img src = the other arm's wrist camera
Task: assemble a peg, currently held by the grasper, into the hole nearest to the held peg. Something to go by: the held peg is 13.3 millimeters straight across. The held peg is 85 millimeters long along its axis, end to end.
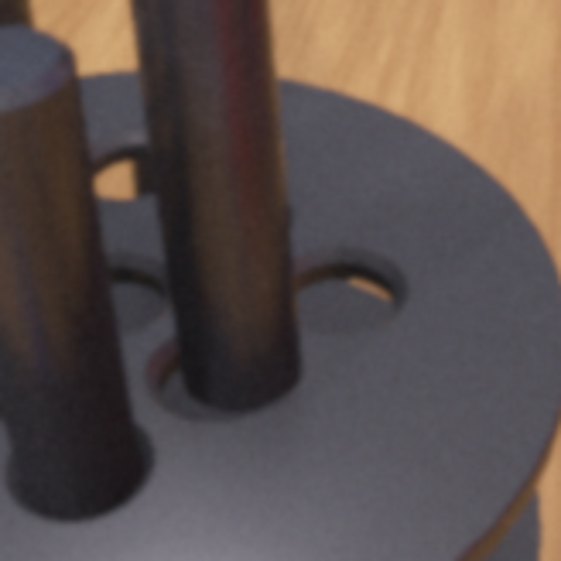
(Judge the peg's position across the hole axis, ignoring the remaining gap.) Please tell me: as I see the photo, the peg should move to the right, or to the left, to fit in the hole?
To the left
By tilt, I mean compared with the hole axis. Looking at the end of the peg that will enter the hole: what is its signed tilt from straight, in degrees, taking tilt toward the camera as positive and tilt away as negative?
10°
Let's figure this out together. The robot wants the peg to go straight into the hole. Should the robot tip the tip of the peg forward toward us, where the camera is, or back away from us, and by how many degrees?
Back away from us, 10 degrees.
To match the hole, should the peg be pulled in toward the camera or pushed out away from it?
Pushed out
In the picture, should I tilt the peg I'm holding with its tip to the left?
Yes
